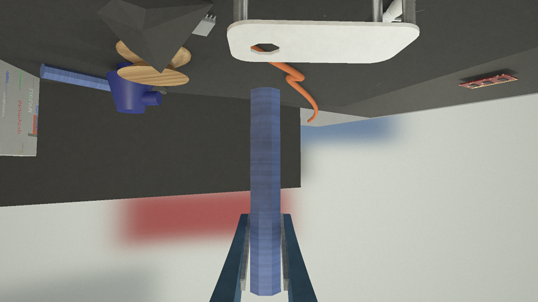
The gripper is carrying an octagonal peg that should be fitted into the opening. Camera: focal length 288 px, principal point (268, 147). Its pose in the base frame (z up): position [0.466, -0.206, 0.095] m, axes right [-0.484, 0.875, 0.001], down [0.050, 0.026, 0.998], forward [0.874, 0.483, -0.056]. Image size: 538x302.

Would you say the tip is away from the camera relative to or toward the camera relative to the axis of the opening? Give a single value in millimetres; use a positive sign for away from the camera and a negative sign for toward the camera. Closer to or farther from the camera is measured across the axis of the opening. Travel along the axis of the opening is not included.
-2
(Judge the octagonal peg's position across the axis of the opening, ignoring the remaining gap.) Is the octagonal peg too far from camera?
No
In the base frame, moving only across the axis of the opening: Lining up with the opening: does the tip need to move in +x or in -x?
+x
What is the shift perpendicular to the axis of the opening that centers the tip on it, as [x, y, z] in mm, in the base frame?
[1.7, 0.7, 0.0]
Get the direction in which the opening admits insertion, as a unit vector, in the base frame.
[0.00, 0.00, -1.00]
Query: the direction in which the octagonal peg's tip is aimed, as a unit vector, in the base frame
[0.02, 0.01, -1.00]
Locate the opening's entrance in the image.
(264, 49)
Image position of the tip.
(265, 91)
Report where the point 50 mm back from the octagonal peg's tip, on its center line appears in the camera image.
(265, 202)
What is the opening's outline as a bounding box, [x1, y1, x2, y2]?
[250, 43, 279, 55]
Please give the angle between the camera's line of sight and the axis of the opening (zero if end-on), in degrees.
68°
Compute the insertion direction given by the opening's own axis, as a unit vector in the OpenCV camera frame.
[0.00, -1.00, 0.06]
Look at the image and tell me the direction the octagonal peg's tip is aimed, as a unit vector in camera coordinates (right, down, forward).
[0.00, -1.00, 0.08]
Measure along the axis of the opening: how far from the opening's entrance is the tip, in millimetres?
20 mm
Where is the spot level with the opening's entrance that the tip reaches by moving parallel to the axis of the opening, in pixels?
(265, 48)
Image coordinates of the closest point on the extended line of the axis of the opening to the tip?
(264, 92)
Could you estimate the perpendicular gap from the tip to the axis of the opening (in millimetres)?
2 mm
